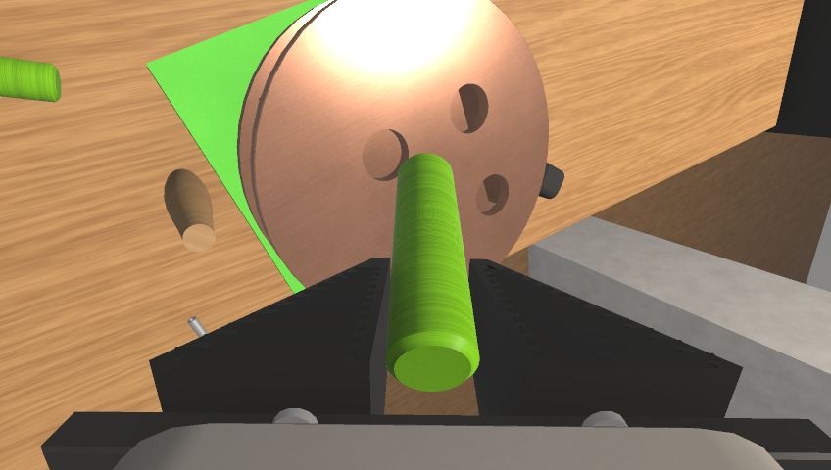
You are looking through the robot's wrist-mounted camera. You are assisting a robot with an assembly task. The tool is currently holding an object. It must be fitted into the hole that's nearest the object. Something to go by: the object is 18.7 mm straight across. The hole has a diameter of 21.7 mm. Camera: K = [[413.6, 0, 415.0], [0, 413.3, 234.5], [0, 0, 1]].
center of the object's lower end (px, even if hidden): [425, 175]
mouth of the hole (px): [386, 155]
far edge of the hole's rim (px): [407, 163]
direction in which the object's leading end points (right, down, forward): [0.00, -0.61, 0.79]
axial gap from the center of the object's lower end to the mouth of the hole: 37 mm
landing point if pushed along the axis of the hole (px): [377, 158]

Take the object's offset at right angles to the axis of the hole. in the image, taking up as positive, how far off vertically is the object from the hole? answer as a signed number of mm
-2 mm

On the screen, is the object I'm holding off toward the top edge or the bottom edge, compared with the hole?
bottom

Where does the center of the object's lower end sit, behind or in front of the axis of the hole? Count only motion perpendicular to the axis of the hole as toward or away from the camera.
in front

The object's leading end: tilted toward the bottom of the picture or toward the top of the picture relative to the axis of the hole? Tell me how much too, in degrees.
26.8 degrees up

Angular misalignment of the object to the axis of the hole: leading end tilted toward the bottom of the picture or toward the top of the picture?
up

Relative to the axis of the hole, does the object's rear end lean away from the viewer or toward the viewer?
toward
